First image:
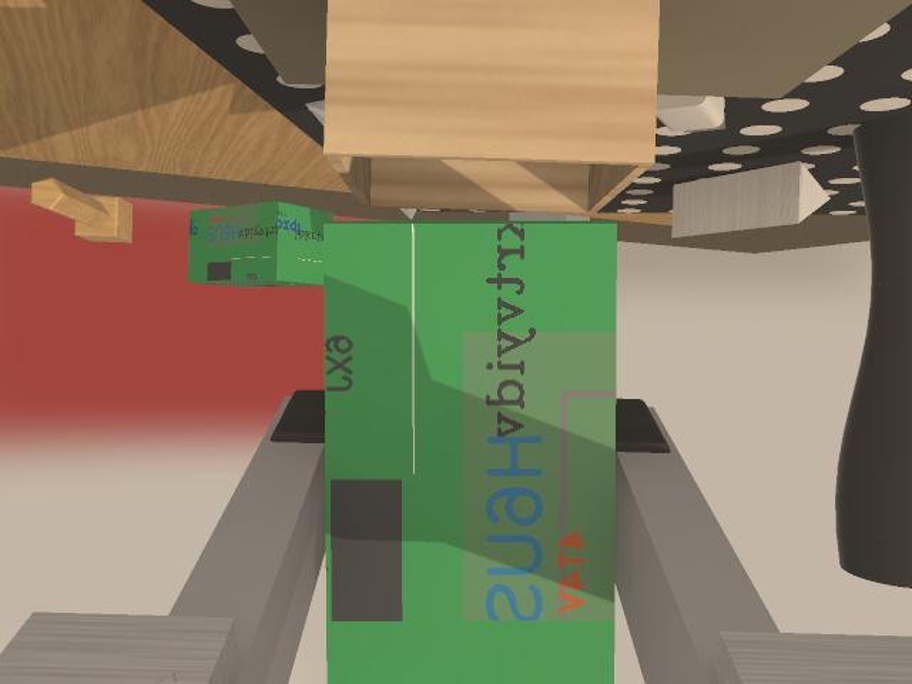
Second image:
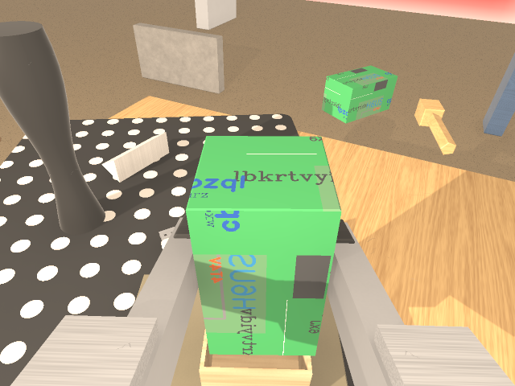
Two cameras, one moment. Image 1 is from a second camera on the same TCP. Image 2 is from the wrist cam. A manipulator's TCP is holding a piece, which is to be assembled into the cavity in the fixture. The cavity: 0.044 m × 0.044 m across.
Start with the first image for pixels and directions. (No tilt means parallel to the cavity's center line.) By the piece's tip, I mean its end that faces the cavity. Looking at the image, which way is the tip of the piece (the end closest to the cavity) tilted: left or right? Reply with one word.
left

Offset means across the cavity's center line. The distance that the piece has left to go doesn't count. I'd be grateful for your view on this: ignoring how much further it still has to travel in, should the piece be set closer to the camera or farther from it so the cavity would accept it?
closer

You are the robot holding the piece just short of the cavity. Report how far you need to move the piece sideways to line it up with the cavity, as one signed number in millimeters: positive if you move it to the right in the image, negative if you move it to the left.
+2.5 mm

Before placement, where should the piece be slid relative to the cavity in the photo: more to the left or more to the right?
It should be slid more to the right.

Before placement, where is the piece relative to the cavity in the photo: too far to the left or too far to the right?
It's too far to the left.
